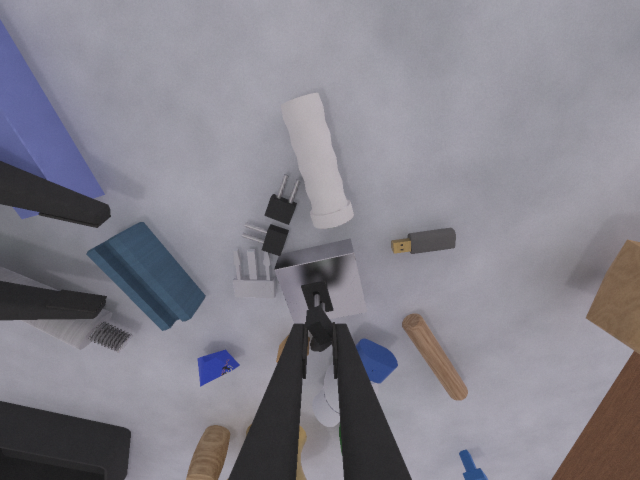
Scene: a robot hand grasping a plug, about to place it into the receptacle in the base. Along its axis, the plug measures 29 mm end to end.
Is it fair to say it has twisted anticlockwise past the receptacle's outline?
Yes

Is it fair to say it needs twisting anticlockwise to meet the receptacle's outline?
No

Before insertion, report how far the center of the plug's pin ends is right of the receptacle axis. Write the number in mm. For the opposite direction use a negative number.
1.6

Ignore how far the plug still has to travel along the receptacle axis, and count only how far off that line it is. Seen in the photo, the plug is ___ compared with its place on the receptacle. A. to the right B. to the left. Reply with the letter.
A

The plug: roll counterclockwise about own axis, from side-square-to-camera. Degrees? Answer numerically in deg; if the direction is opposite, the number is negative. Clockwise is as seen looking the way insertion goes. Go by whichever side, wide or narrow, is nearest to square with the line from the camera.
28

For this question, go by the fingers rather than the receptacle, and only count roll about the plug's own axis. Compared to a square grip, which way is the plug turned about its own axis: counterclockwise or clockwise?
counterclockwise

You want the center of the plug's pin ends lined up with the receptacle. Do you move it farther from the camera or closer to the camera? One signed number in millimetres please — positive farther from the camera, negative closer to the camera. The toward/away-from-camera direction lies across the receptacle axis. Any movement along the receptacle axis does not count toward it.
1.0

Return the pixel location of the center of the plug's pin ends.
(319,300)

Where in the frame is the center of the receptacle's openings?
(317,299)

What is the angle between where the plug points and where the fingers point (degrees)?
3

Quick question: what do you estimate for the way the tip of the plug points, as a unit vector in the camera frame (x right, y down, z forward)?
[0.00, -0.45, 0.89]

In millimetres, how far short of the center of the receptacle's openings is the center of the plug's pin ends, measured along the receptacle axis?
2.2 mm

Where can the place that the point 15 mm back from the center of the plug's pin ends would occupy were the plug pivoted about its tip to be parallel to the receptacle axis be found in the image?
(319,315)

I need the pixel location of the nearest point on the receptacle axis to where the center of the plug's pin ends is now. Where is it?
(317,301)

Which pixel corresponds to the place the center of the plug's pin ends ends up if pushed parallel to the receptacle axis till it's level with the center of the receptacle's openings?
(319,298)
